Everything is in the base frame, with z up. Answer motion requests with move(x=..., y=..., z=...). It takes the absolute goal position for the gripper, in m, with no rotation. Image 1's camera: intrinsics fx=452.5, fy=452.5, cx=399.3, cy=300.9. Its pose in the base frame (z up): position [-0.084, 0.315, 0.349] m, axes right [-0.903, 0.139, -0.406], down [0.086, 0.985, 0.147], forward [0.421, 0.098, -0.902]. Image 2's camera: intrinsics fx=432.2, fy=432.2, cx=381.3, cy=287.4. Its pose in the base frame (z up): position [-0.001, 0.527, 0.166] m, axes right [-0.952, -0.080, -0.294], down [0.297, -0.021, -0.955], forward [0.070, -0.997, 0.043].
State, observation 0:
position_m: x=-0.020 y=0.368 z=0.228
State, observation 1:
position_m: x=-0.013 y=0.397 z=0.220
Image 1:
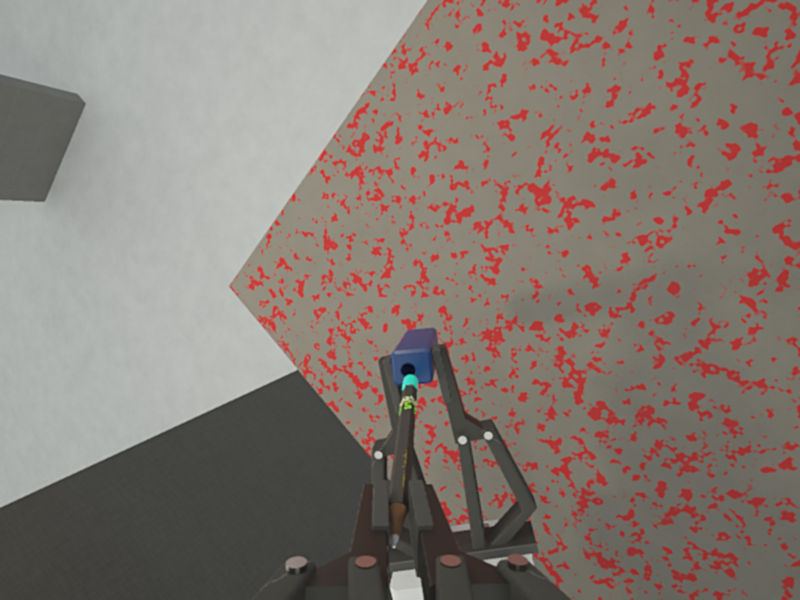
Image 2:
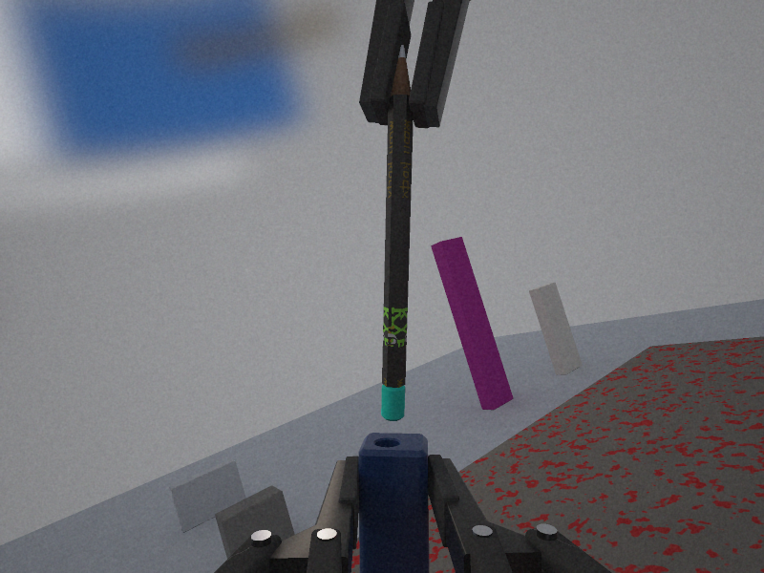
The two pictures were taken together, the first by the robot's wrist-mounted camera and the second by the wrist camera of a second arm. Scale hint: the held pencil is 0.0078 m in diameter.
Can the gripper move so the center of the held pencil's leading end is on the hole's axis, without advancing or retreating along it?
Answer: move(x=-0.011, y=0.394, z=0.221)

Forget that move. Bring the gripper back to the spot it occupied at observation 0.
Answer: move(x=-0.020, y=0.368, z=0.228)
